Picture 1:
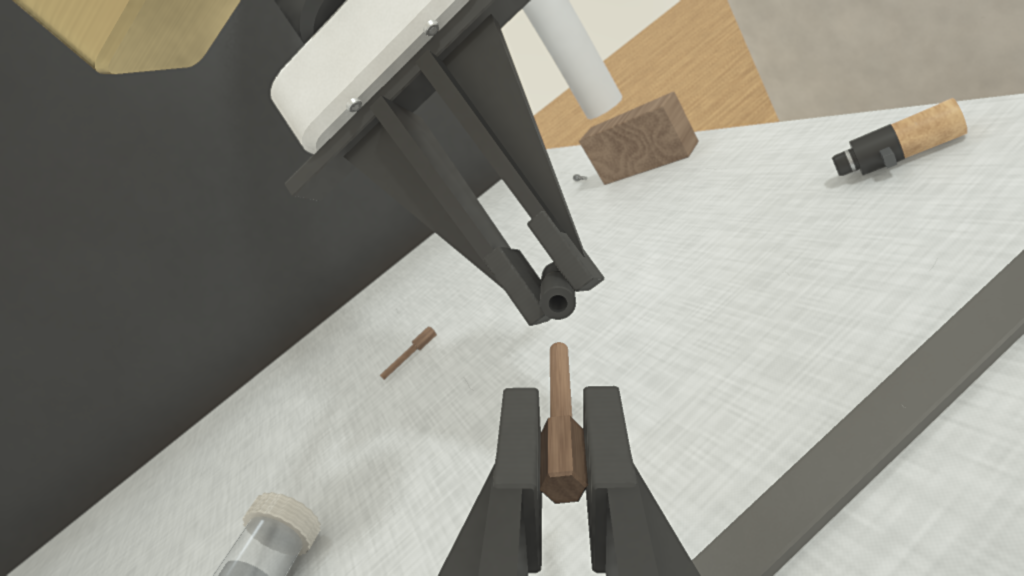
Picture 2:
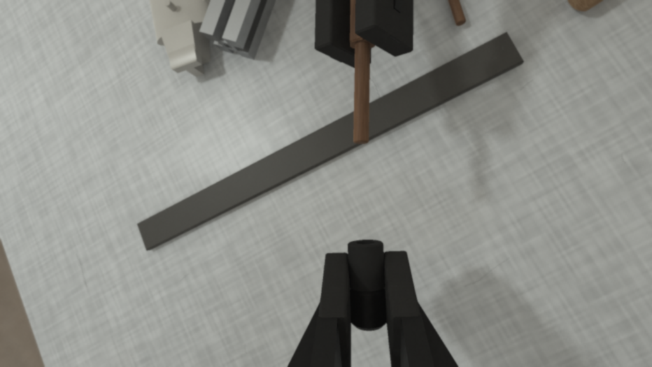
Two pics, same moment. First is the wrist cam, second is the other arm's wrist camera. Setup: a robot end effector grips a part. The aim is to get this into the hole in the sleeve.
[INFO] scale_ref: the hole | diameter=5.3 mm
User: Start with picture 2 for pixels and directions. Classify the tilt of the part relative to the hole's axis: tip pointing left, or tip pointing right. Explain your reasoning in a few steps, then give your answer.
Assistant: Tip at [361, 142]
20 mm back along its center line: [362, 73]
If it were straight, that would be at [357, 71]
The difference has a component of 4.2 px right
At about 3.54 px/mm, that's 4.2 / 3.54 = 1.2 mm
Its tail end leans asin(1.2 / 20) = 3° that way, so its tip points left
Answer: Left

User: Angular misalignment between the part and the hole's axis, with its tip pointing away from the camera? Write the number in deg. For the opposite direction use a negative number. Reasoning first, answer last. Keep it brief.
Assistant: If it were straight, the part would be seen about 95° from end-on
It's seen about 100° from end-on
Its tail end leans 100 - 95 = 5° farther from the camera, so its tip points closer to the camera
Answer: -5
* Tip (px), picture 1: [558, 349]
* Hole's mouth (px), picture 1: [557, 303]
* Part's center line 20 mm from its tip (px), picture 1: [560, 402]
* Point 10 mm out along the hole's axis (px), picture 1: [558, 317]
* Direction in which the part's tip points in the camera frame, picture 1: [0.05, -0.46, 0.89]
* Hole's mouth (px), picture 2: [365, 242]
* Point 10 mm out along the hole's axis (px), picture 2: [363, 207]
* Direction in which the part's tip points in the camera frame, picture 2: [-0.02, 1.00, -0.05]
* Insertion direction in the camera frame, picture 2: [0.05, 1.00, 0.03]
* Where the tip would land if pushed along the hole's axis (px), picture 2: [365, 242]
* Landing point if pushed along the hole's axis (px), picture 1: [557, 303]

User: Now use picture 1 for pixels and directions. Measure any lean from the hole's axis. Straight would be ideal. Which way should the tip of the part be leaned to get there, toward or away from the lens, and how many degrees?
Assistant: Away from the lens, 6°
